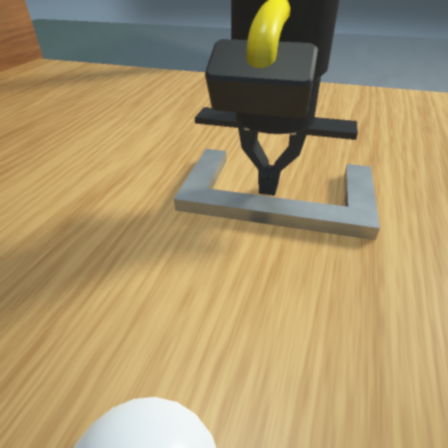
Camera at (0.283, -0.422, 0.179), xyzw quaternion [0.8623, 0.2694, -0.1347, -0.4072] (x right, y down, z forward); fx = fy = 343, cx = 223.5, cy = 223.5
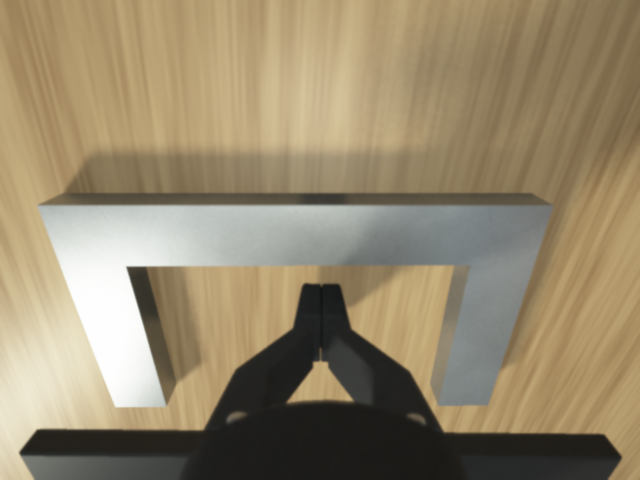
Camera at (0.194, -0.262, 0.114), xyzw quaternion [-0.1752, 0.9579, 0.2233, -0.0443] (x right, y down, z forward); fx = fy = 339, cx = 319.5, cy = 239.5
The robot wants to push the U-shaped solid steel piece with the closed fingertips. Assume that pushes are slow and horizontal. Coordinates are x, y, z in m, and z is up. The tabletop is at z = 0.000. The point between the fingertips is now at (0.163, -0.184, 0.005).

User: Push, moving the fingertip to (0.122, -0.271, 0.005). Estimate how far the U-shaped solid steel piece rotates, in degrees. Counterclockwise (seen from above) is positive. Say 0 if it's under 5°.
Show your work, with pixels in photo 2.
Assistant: The push goes from (320, 305) to (541, 133).
In photo 2, it goes mostly right.
The center of mass is at (300, 282).
The push's line passes below the center of mass.
Pushing right, below the center of mass, turns it counterclockwise.
Answer: 19
